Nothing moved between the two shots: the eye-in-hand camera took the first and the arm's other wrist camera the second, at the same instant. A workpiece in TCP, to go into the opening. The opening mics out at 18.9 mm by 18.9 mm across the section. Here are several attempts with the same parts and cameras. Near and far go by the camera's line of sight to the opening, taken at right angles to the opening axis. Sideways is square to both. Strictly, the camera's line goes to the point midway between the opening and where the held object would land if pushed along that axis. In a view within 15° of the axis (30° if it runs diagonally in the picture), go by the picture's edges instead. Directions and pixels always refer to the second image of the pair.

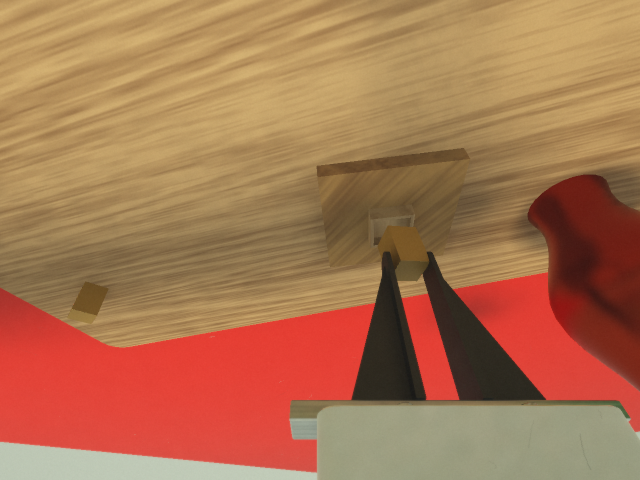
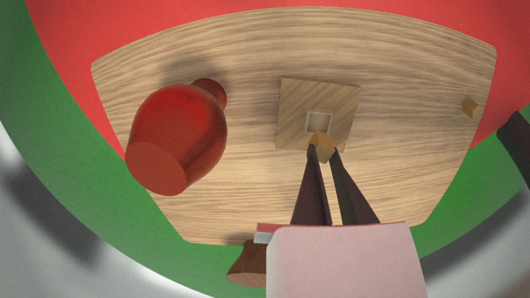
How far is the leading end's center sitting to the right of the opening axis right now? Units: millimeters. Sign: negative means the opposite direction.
-3.7
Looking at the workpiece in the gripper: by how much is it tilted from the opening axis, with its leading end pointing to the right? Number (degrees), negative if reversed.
+4.2
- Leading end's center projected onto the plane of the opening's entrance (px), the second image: (317, 132)

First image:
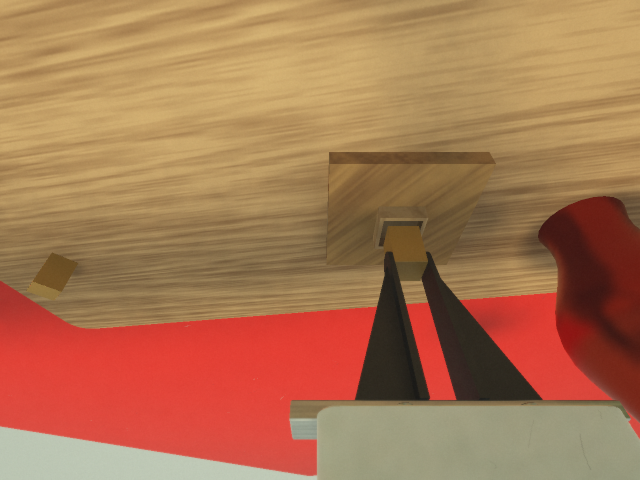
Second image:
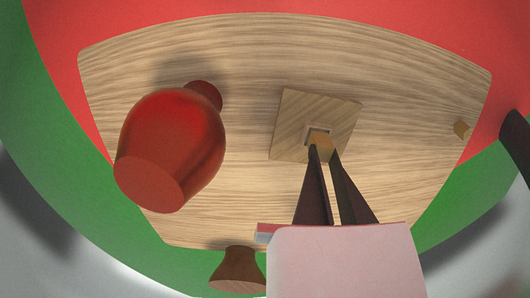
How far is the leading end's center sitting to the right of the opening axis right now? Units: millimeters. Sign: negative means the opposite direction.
0.0
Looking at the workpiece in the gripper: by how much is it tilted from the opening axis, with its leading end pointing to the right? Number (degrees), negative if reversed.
0.0
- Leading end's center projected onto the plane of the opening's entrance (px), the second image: (316, 138)

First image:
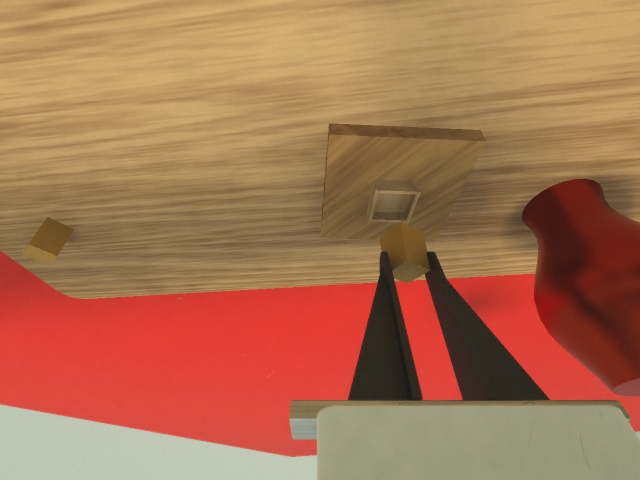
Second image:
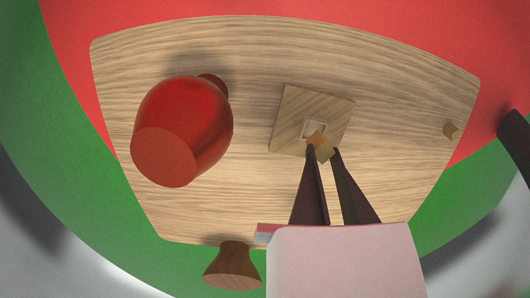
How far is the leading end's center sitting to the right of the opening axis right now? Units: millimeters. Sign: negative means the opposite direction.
-0.6
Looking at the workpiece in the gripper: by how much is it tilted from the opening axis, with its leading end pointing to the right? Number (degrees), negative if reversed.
-2.0
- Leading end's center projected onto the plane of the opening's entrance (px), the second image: (312, 130)
